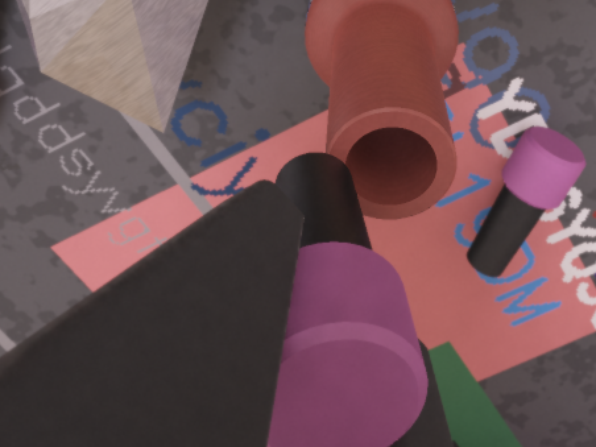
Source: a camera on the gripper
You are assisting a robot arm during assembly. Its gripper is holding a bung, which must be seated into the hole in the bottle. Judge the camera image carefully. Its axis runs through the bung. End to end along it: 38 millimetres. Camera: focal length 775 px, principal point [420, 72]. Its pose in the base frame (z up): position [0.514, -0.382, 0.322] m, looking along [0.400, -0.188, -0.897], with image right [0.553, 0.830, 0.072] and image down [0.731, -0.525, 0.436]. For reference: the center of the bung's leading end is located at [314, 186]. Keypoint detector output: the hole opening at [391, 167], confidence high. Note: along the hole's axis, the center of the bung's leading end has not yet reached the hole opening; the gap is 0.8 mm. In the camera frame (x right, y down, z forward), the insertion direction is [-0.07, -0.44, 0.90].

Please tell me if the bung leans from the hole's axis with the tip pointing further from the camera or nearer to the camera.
further
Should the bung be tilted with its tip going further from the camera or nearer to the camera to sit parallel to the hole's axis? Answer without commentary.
nearer
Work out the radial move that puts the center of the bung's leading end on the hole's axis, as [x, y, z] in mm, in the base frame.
[4.0, 9.7, 0.0]
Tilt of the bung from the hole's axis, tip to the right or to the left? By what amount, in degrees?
left, 6 degrees
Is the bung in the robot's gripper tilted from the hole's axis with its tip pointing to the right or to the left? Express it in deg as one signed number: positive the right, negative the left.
-6
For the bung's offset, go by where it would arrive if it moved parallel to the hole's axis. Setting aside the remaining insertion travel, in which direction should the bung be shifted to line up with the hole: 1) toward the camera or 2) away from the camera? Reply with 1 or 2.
1
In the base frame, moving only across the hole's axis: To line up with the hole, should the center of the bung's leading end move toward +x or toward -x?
+x
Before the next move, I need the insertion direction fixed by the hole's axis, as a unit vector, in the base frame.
[0.00, 0.00, -1.00]
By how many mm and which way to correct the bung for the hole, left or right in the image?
10.1 mm right
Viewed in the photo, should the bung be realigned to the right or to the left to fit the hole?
Right
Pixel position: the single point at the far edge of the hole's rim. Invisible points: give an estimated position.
[389, 205]
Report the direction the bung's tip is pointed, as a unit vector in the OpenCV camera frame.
[-0.18, -0.37, 0.91]
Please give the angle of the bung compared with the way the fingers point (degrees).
11 degrees
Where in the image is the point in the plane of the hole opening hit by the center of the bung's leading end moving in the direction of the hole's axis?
[314, 183]
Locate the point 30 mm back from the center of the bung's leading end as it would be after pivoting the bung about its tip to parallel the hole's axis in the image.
[298, 362]
